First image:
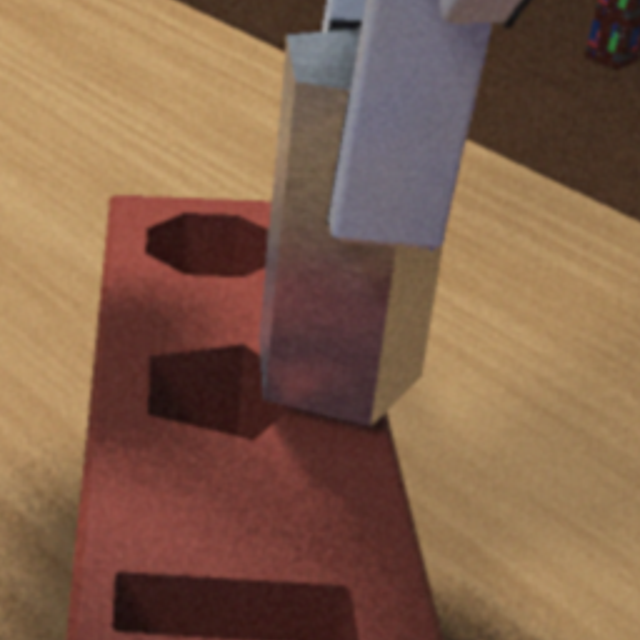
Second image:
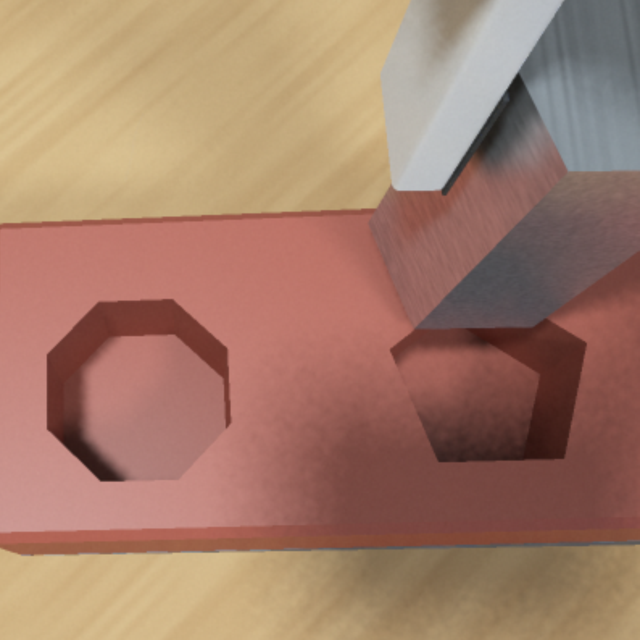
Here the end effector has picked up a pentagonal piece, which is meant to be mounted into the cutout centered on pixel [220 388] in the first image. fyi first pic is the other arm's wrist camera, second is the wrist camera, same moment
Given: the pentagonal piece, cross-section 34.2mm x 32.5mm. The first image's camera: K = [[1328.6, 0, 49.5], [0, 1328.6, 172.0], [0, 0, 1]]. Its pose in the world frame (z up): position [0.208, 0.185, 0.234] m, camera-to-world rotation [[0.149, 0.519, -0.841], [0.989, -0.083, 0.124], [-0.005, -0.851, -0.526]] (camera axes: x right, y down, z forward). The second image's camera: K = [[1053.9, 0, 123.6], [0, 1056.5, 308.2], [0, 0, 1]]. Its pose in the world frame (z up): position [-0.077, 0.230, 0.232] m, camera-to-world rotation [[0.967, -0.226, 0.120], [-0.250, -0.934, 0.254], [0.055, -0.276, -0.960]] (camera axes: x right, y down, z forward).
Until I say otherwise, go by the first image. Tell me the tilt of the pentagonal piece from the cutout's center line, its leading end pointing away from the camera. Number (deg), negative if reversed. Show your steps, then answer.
Leading end at [332, 372]
20 mm back along its center line: [343, 290]
If it were straight, that would be at [342, 287]
The difference has a component of 2.5 px toward the camera
At about 2.48 px/mm, that's 2.5 / 2.48 = 1.0 mm
Its tail end leans asin(1.0 / 20) = 3° that way, so its leading end points away from the camera
Answer: +3

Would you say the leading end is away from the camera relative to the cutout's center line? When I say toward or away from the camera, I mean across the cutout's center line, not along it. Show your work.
The first image: leading end at [332, 372], cutout at [220, 388]
The second image: leading end at [464, 250], cutout at [491, 377]
Let g be the gap along the axis, d the offset away from the first image's camera, and s the offset to the right in the first image
s ≈ 22.3 mm
In the first image it looks 5.3 mm out along the axis: 0.83 g + 0.56 d - 0.03 s = 5.3
In the second image it looks 11.1 mm out along the axis: 0.34 g - 0.7 d + 0.63 s = 11.1
Solving: g = 3.3 mm, d = 5.8 mm
Answer: Yes

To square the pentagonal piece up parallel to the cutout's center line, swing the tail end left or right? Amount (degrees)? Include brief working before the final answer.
Leading end at [332, 372]
20 mm back along its center line: [343, 290]
If it were straight, that would be at [342, 287]
The difference has a component of 0.8 px right
At about 5.15 px/mm, that's 0.8 / 5.15 = 0.2 mm
Its tail end leans asin(0.2 / 20) = 1° that way, so its leading end points left
Answer: Left, 1 degree

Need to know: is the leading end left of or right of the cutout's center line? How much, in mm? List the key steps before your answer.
Leading end at [332, 372], cutout at [220, 388]
Gap along the axis ≈ 3.3 mm
Pushed straight in, it lands at [331, 385]
Its miss has a component of 109.9 px right
Scale that way ≈ 4.93 px/mm
Offset = 109.9 / 4.93 = 22.3 mm
Answer: Right, 22.3 mm
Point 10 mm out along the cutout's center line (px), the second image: [507, 364]
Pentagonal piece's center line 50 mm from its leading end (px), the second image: [575, 128]
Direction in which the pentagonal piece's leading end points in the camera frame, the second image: [0.01, 0.28, 0.96]
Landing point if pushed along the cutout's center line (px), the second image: [460, 256]
